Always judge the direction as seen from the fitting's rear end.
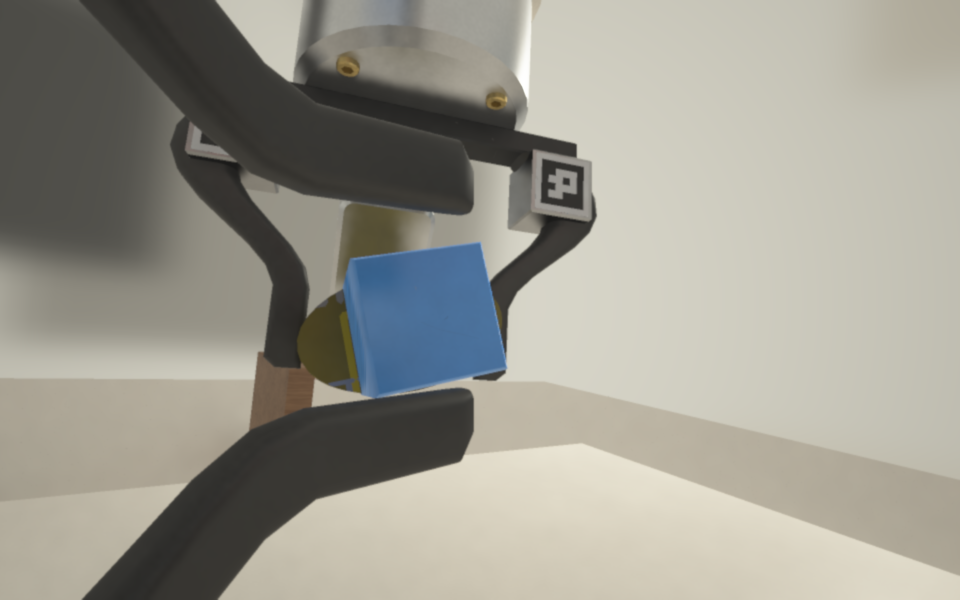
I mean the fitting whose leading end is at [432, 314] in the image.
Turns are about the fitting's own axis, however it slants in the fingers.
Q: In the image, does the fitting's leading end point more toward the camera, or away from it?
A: Toward

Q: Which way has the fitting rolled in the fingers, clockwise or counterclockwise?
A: Clockwise

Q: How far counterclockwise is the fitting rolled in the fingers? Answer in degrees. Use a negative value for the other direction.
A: -15.4
